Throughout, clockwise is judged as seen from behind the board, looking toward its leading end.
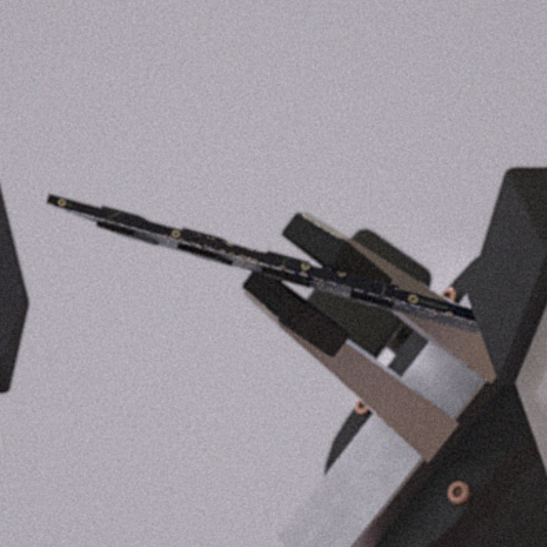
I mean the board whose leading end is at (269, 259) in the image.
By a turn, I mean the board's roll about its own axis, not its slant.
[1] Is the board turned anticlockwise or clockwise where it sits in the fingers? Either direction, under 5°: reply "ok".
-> clockwise
